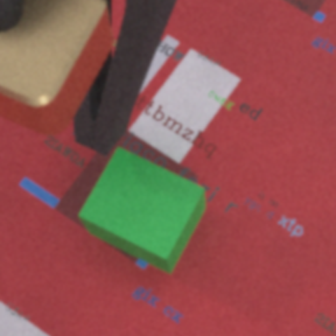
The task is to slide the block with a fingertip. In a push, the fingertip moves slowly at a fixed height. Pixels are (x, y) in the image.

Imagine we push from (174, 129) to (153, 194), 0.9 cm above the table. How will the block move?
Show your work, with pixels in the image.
In the image, it goes mostly down.
The center of mass is at (145, 211). Projected to the push's height, it's at (146, 216).
The push's line passes through the center of mass.
Pushing down, through the center of mass, slides it with almost no turn.
Answer: It slides along with almost no turn.
